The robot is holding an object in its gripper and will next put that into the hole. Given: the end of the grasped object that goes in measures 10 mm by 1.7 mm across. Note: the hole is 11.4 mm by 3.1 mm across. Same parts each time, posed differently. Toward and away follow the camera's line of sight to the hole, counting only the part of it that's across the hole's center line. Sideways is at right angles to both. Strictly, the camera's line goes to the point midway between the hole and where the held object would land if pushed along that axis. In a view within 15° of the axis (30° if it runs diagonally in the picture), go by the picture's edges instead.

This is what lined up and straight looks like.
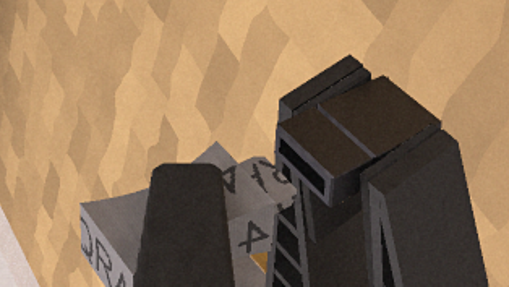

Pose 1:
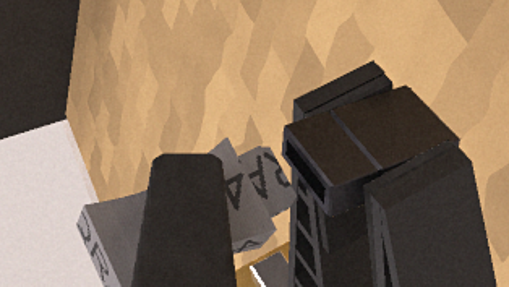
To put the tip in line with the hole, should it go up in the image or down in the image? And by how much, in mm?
0.8 mm down

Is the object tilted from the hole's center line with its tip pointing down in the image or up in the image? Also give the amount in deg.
7 degrees up

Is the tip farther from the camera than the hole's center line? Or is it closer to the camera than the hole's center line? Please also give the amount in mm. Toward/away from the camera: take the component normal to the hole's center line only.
4.1 mm farther
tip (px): (282, 172)
